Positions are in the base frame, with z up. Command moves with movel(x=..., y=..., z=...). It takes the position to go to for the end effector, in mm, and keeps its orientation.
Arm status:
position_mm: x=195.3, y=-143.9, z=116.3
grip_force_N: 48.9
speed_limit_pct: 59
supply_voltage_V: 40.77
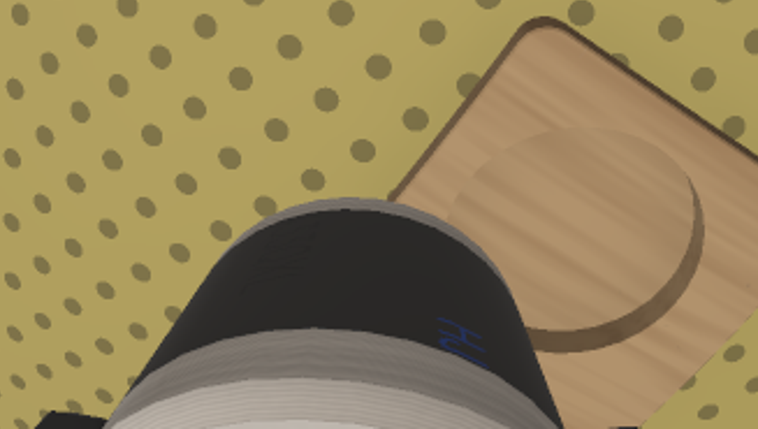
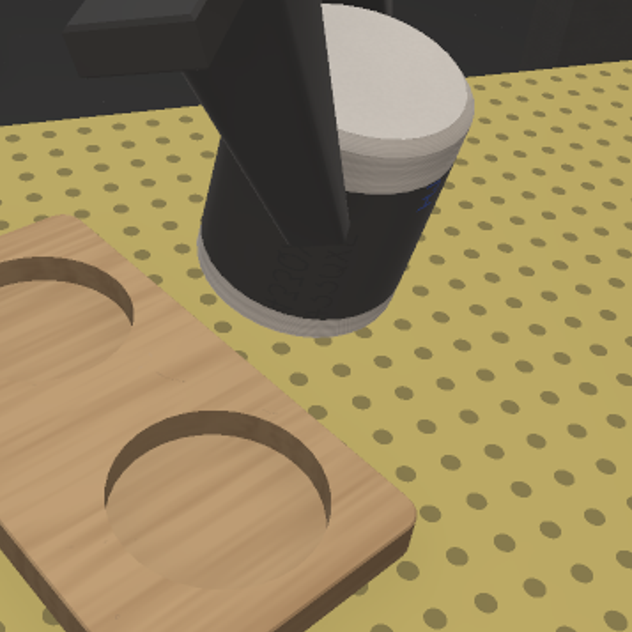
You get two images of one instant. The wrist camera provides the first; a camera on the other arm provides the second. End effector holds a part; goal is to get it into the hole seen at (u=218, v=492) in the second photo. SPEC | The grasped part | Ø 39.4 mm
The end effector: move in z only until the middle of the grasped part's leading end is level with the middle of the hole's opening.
movel(x=195.3, y=-143.9, z=81.0)
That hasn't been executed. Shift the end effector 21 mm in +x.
movel(x=216.3, y=-143.9, z=116.3)
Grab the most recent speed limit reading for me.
59%
